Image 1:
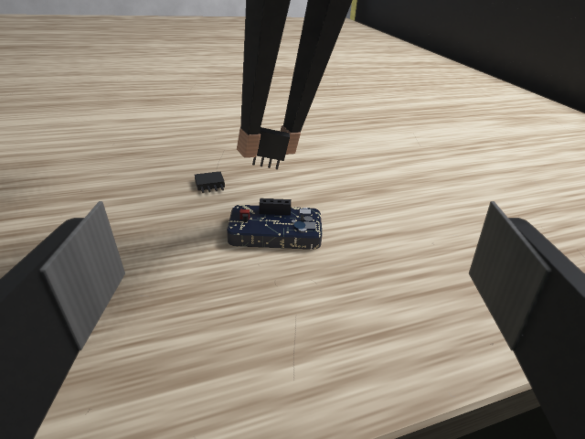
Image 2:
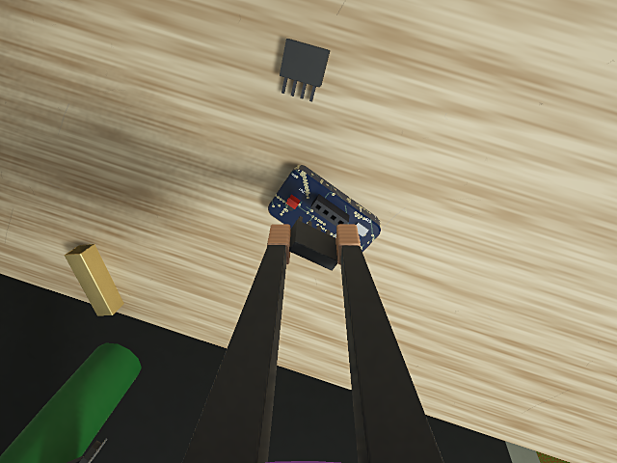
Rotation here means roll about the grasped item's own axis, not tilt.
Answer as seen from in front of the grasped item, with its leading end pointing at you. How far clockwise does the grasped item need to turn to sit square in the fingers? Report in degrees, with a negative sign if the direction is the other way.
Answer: 30

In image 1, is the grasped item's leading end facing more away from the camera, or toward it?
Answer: away

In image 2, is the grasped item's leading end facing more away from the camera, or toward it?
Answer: away
